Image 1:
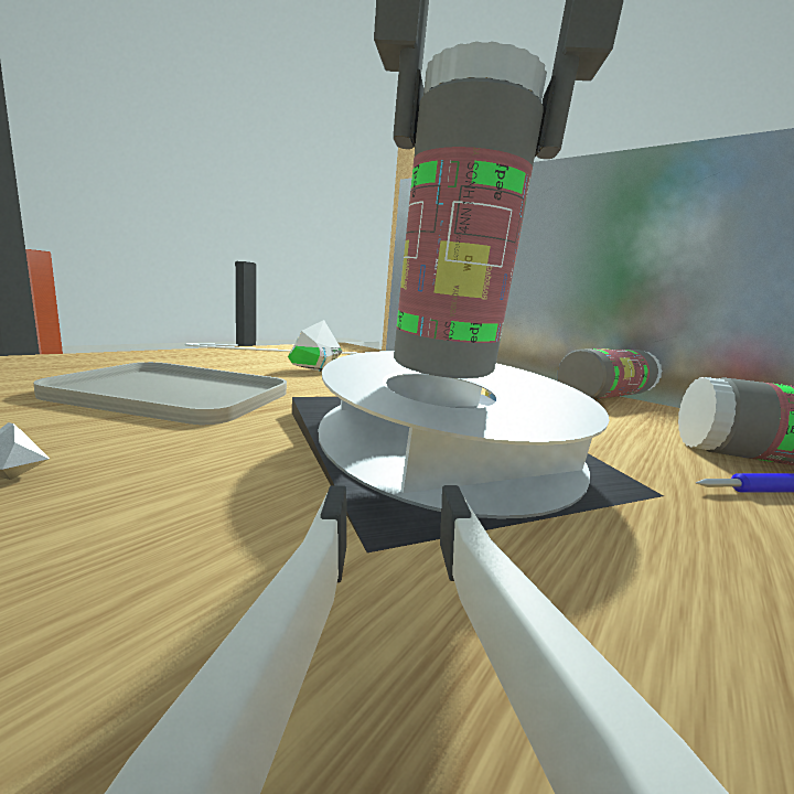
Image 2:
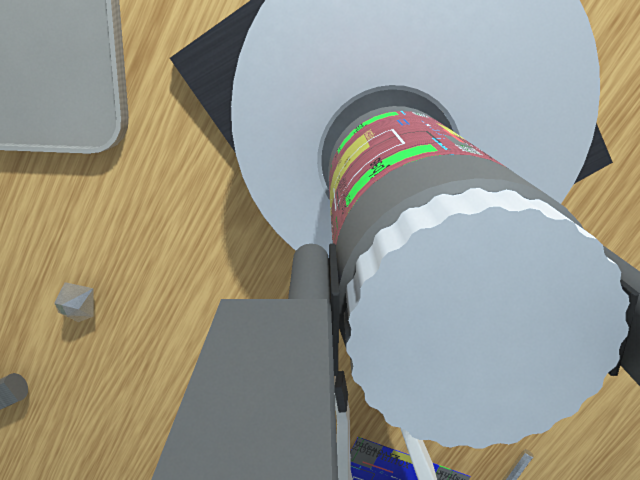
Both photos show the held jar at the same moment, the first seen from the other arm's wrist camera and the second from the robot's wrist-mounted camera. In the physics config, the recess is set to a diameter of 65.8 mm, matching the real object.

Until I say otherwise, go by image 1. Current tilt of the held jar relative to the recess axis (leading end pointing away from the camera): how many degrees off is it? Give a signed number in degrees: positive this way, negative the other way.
0

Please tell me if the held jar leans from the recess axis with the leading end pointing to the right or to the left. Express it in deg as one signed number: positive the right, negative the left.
1

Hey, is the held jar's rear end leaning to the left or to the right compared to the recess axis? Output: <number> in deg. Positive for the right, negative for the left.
-1

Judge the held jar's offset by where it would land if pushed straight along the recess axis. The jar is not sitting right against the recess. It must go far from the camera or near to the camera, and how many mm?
Far from the camera, by 1.7 mm.

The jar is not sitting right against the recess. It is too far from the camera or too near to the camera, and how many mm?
Too near to the camera, by 1.7 mm.

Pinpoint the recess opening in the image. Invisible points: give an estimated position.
(441, 387)

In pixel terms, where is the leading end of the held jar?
(443, 365)

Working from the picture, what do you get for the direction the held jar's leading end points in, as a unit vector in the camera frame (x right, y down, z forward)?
[-0.10, 0.95, 0.31]

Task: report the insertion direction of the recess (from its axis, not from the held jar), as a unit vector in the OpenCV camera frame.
[-0.12, 0.94, 0.31]

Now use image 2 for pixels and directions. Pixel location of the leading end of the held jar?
(391, 171)

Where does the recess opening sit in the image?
(389, 160)

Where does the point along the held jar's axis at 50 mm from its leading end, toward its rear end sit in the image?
(410, 203)

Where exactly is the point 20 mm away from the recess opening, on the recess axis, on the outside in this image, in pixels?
(396, 170)

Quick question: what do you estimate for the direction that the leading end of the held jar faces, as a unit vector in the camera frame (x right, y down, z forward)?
[0.00, -0.37, 0.93]

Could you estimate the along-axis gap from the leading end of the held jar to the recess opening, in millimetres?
13.6 mm

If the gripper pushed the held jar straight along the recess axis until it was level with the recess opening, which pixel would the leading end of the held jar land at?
(387, 164)

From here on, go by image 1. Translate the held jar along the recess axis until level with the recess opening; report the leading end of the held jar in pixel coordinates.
(439, 387)

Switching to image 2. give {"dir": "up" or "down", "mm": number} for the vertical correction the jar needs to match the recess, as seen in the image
{"dir": "up", "mm": 1.8}

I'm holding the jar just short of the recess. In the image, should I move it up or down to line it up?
up
